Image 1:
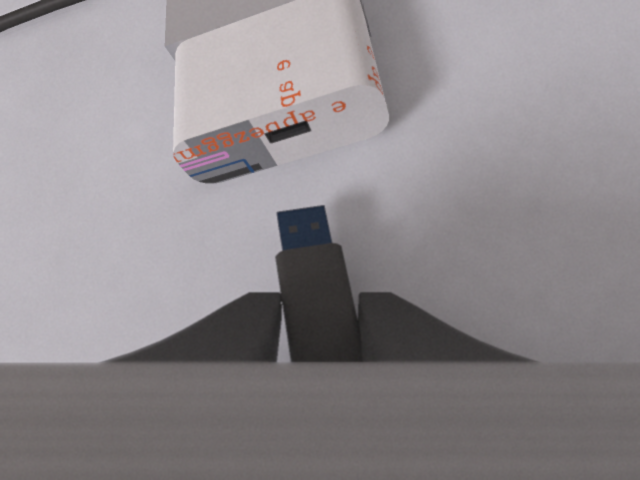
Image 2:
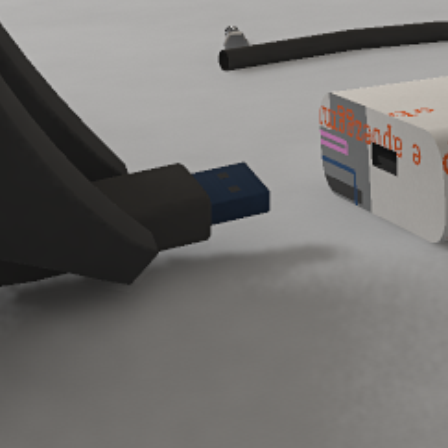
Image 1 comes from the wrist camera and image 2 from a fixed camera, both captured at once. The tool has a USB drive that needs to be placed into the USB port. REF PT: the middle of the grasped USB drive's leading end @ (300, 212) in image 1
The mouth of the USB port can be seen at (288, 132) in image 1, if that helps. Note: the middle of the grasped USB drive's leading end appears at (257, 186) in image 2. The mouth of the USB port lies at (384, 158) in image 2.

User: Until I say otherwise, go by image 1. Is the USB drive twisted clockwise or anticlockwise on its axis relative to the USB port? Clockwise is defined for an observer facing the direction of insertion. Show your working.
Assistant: Across its tip, its midline runs from (276, 215) to (324, 208)
Matched to the USB port, that would run from (278, 219) to (323, 205)
So it's rolled about 17° clockwise
Final answer: clockwise
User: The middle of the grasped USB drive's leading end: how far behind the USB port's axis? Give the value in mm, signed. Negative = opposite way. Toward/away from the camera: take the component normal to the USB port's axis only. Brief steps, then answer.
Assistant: Image 1: tip at (300, 212), USB port at (288, 132)
Image 2: tip at (257, 186), USB port at (384, 158)
Let g be the gap along the axis, d the offset away from image 1's camera, and s the offset to the right in image 1
s ≈ 0.8 mm
In image 1 it looks 19.7 mm out along the axis: 0.74 g + 0.67 d = 19.7
In image 2 it looks 1.4 mm across the axis (down is positive): 0.88 d + 0.48 s = 1.4
Solving: g = 25.6 mm, d = 1.2 mm
Final answer: 1.2
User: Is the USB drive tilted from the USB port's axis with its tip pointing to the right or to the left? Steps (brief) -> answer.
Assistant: Tip at (300, 212)
30 mm back along its center line: (321, 326)
If it were straight, that would be at (314, 325)
The difference has a component of 7.0 px to the right
At about 4.53 px/mm, that's 7.0 / 4.53 = 1.5 mm
Its back end leans asin(1.5 / 30) = 3° that way, so its tip points to the left
Final answer: left
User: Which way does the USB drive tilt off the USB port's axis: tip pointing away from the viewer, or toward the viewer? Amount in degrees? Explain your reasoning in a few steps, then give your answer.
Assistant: If it were straight, the USB drive would be seen about 56° from end-on
It's seen about 59° from end-on
Its back end leans 59 - 56 = 3° away from the viewer, so its tip points toward the viewer
Final answer: 3 degrees toward
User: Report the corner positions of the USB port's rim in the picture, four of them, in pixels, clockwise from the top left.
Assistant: (263, 133), (306, 119), (312, 131), (270, 144)
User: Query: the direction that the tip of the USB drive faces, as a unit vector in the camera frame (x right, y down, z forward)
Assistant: [-0.17, -0.87, 0.47]
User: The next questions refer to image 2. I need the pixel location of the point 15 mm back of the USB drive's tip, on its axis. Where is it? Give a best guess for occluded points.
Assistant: (180, 204)
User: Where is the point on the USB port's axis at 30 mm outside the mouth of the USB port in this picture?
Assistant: (232, 182)
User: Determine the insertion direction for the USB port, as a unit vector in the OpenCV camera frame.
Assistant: [0.87, -0.09, 0.49]
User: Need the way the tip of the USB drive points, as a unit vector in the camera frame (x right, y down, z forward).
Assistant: [0.84, -0.15, 0.51]
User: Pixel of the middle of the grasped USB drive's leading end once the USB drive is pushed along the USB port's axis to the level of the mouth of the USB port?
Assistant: (385, 166)
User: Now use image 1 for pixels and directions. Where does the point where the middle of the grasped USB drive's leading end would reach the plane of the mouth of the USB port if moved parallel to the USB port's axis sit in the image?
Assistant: (291, 134)
